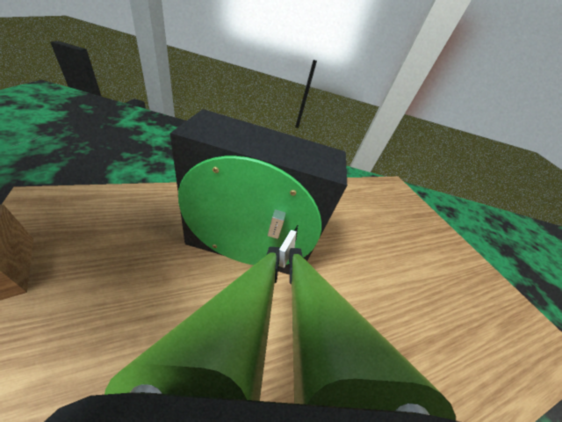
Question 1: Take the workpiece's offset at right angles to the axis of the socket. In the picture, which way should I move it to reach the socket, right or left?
left

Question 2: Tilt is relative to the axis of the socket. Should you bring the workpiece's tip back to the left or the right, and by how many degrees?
The left, 14°

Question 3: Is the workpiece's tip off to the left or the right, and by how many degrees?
The right, 14°

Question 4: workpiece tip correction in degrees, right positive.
-14

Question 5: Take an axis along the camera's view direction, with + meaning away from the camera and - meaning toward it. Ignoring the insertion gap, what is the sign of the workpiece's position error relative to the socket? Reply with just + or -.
-

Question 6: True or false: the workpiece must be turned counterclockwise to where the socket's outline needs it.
False

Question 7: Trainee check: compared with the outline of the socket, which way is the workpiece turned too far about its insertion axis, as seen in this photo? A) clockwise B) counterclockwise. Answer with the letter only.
B
